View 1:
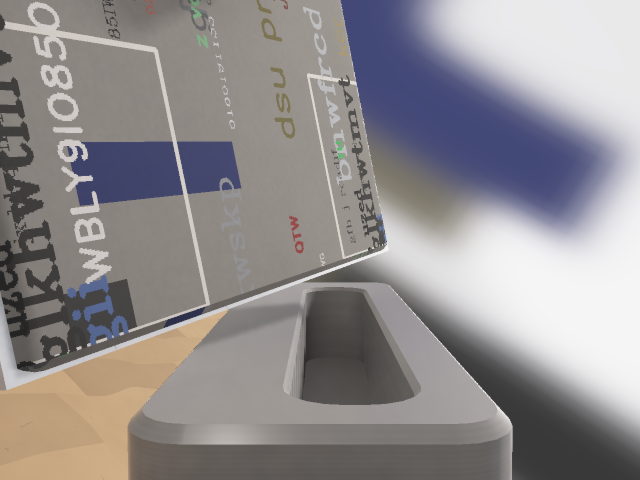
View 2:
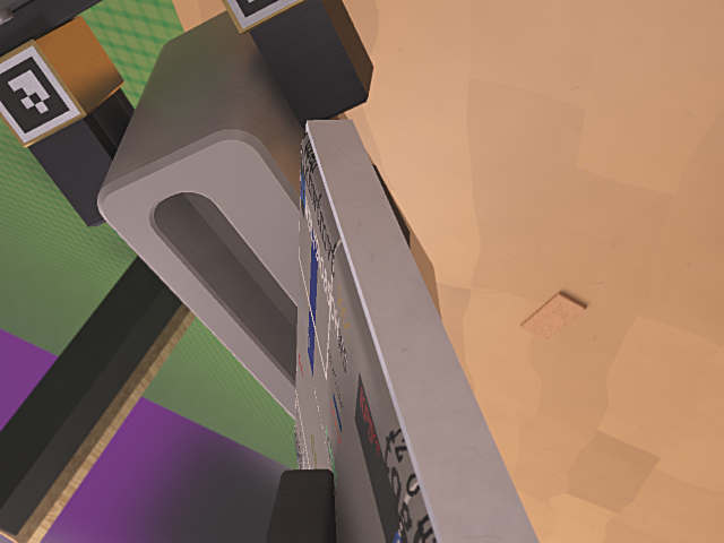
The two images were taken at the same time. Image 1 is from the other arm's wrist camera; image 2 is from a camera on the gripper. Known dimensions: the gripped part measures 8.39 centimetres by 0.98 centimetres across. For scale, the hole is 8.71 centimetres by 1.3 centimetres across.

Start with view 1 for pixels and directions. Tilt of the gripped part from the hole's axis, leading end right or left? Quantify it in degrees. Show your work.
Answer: Leading end at [252, 295]
30 mm back along its center line: [212, 97]
If it were straight, that would be at [251, 93]
The difference has a component of 39.3 px left
At about 6.78 px/mm, that's 39.3 / 6.78 = 5.8 mm
Its back end leans asin(5.8 / 30) = 11° that way, so its leading end points right
Answer: Right, 11 degrees
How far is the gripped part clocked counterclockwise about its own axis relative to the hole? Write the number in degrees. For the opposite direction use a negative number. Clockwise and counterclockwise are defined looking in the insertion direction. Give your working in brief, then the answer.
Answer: Across its leading end, its midline runs from [232, 297] to [273, 292]
Matched to the hole, that would run from [226, 300] to [278, 290]
So it's rolled about 31° clockwise
Answer: -31
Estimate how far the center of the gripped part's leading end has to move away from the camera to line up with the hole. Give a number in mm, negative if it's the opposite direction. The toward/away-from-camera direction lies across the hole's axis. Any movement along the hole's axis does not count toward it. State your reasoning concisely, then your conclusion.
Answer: View 1: leading end at [252, 295], hole at [340, 320]
View 2: leading end at [320, 310], hole at [288, 339]
Let g be the gap along the axis, d the offset away from view 1's camera, and s the offset to the right in view 1
s ≈ -13.8 mm
In view 1 it looks 3.8 mm out along the axis: 0.98 g + 0.18 d + 0.01 s = 3.8
In view 2 it looks 6.1 mm across the axis (right is positive): 0.58 d - 0.82 s = 6.1
Solving: g = 5.7 mm, d = -9.0 mm
Answer: 9.0
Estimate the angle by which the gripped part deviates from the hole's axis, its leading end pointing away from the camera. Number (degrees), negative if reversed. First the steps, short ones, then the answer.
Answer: If it were straight, the gripped part would be seen about 82° from end-on
It's seen about 84° from end-on
Its back end leans 84 - 82 = 2° away from the camera, so its leading end points towards the camera
Answer: -2
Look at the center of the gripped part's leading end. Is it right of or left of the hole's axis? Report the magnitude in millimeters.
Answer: Left, 13.8 mm
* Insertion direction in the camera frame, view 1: [0.00, 1.00, 0.05]
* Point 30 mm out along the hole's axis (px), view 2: [279, 455]
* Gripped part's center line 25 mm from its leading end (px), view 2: [342, 401]
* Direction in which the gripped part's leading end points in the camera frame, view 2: [-0.20, -0.59, 0.78]
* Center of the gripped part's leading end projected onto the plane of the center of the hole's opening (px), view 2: [321, 291]
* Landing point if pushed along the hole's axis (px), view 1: [252, 332]
